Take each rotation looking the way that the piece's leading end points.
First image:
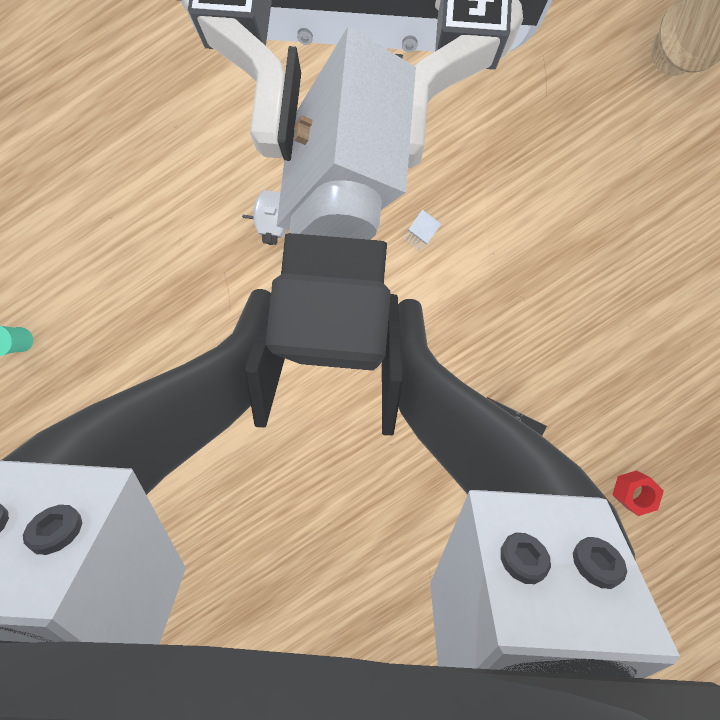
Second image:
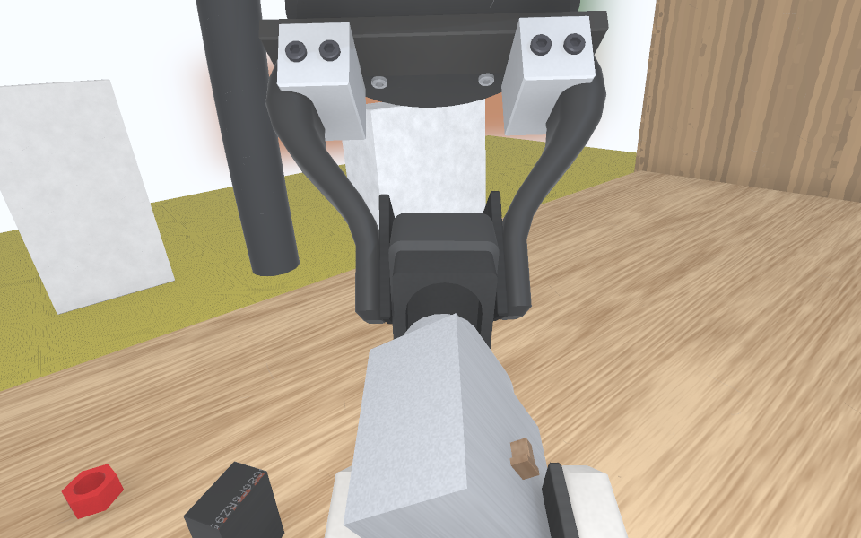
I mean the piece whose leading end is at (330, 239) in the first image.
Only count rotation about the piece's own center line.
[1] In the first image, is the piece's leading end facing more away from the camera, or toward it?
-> Toward
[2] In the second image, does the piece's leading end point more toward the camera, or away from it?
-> Away
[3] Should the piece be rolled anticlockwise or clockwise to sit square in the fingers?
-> Clockwise
